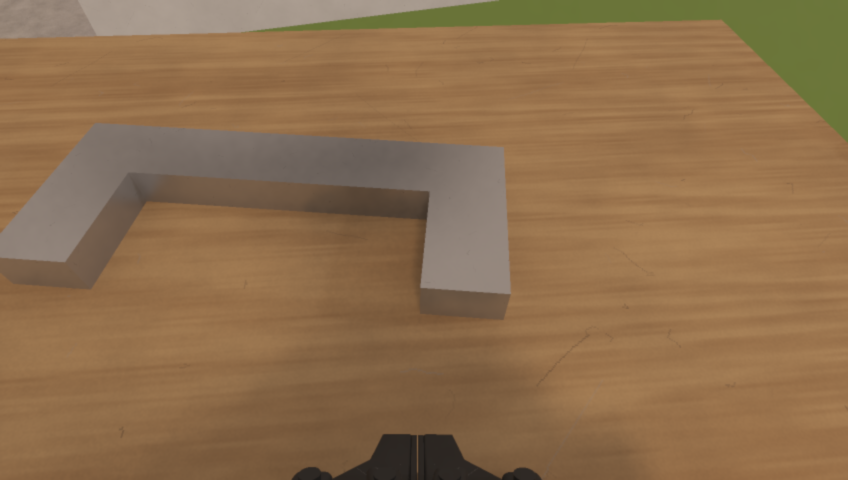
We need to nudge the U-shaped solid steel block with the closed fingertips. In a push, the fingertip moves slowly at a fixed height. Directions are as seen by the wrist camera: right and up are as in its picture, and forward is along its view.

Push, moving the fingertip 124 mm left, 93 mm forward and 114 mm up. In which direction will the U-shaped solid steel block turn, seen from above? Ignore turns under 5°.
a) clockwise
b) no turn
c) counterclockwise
a
